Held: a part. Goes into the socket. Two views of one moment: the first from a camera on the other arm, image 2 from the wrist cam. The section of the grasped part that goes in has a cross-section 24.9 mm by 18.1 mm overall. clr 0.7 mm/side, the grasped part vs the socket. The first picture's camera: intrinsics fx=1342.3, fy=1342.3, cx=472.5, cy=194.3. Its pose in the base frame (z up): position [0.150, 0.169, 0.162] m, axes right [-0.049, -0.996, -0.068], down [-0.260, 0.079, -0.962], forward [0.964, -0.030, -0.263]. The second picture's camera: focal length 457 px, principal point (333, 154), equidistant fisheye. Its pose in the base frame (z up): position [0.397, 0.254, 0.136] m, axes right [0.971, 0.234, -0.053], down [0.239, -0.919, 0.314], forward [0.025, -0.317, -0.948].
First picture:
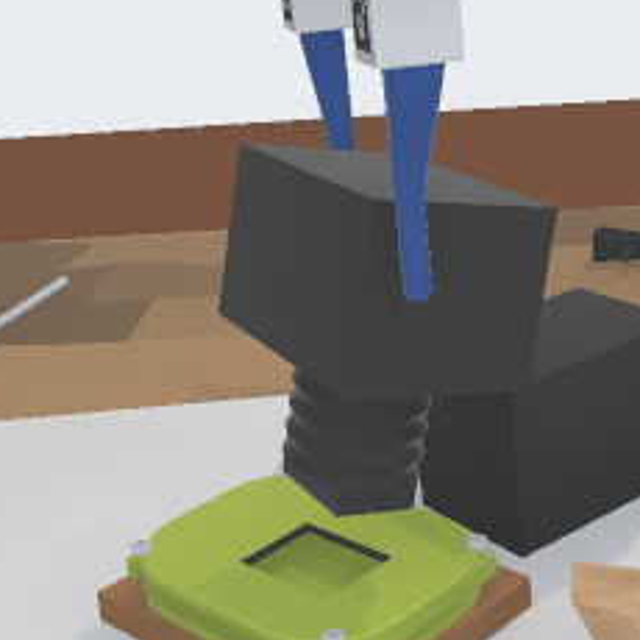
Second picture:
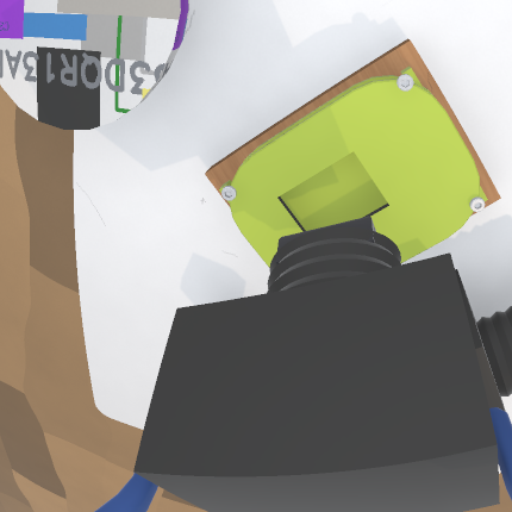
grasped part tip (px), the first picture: (346, 490)
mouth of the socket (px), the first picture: (315, 559)
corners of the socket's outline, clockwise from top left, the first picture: (239, 561), (307, 522), (392, 557), (325, 600)
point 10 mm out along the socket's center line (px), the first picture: (311, 516)
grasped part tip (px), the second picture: (334, 249)
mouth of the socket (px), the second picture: (333, 201)
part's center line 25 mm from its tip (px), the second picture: (335, 324)
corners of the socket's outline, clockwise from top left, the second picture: (277, 197), (353, 151), (389, 205), (314, 247)
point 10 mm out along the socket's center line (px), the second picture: (331, 216)
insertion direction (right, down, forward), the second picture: [0.05, -0.31, 0.95]
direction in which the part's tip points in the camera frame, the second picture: [0.00, -0.54, 0.84]
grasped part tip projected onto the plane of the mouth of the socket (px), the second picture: (337, 226)
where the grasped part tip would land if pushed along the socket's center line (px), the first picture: (352, 549)
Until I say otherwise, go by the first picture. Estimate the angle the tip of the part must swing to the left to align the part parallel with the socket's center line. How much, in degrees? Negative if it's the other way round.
-13.6
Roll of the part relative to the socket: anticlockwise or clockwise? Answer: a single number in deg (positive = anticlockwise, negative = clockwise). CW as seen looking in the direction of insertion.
-16.1
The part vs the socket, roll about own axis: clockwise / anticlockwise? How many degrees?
clockwise, 16.1 degrees
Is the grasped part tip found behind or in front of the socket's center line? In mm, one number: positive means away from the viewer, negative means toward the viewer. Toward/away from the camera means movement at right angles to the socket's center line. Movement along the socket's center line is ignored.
+2.1
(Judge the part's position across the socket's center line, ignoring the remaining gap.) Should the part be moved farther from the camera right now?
No
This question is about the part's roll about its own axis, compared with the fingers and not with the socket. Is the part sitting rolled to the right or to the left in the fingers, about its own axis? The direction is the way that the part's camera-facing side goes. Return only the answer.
right
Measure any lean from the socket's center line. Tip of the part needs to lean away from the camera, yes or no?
Yes
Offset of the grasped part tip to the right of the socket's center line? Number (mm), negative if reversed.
+7.8
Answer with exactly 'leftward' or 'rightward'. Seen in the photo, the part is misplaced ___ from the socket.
rightward
